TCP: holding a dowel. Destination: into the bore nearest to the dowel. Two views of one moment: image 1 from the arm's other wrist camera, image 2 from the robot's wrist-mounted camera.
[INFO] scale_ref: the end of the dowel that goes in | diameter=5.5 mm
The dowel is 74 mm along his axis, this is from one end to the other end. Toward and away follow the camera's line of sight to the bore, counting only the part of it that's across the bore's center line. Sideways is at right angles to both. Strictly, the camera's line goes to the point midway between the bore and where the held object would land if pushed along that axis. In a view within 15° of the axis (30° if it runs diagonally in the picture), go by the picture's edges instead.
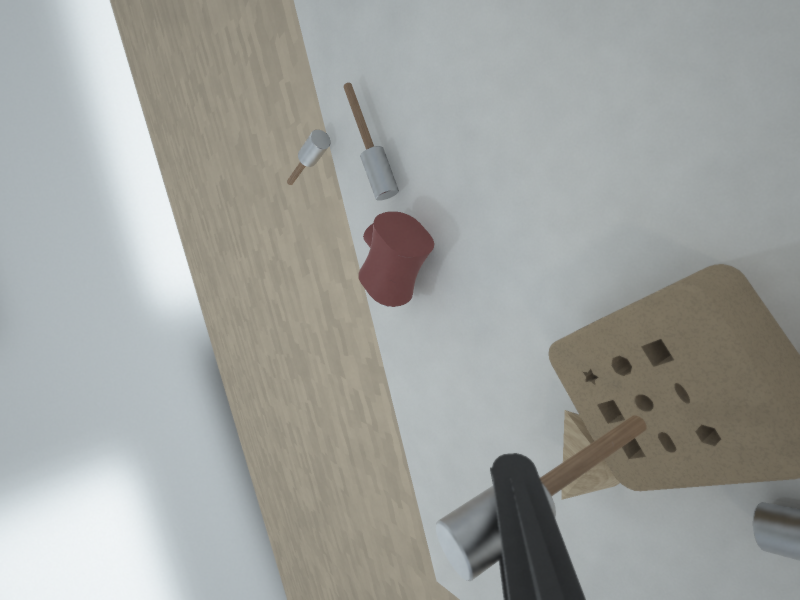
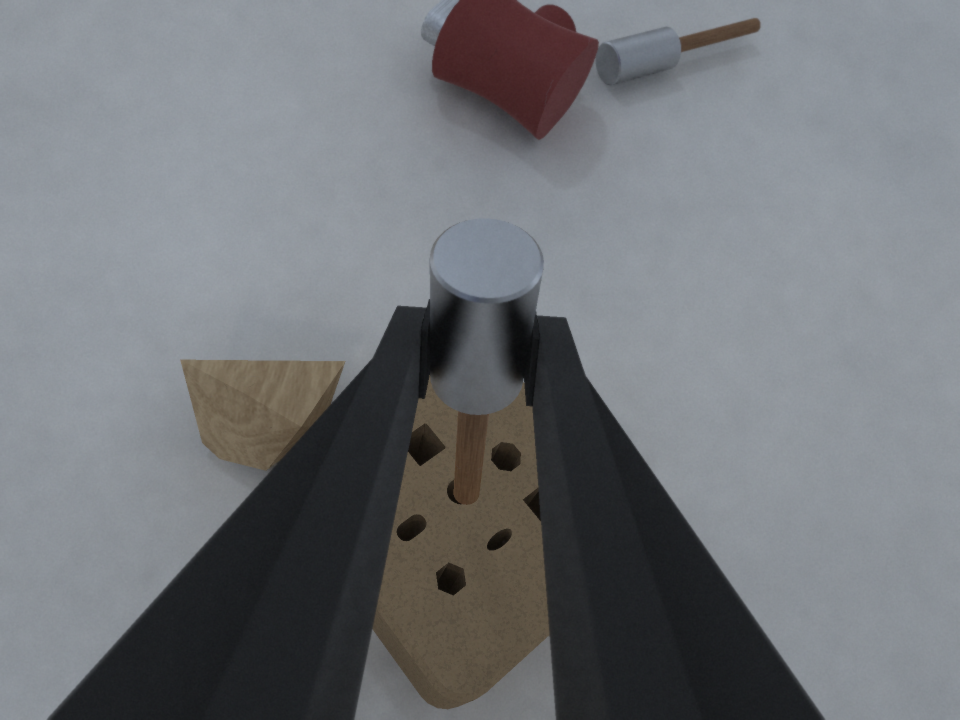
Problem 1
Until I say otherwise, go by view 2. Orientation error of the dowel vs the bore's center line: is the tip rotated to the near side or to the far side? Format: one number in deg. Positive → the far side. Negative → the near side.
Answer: -4.2
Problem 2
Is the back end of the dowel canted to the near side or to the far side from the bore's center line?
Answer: far side
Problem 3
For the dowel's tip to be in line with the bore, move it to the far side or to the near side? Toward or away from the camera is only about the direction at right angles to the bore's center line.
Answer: far side
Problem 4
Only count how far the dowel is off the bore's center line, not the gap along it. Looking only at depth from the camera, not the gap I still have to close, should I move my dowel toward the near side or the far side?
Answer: Toward the far side.
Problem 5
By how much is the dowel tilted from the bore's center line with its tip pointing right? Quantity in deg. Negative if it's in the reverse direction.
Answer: 8.9
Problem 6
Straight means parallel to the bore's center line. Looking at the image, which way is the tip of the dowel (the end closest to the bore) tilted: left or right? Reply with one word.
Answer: right
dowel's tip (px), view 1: (639, 422)
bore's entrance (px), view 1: (643, 403)
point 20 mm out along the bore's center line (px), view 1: (611, 427)
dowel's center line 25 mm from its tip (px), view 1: (585, 459)
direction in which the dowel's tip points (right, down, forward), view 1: [0.85, -0.33, 0.40]
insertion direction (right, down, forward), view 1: [0.79, -0.26, 0.55]
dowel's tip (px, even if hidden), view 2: (466, 493)
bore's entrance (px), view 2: (460, 490)
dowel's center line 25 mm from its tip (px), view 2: (471, 436)
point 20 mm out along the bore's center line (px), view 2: (474, 461)
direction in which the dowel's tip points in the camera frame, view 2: [-0.05, 0.57, 0.82]
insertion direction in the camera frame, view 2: [-0.16, 0.46, 0.87]
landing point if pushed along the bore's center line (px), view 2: (459, 508)
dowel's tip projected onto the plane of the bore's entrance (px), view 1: (656, 409)
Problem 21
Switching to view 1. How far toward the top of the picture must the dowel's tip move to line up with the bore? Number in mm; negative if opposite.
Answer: 4
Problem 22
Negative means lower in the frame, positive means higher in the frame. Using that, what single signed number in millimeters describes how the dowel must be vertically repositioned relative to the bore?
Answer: +4 mm
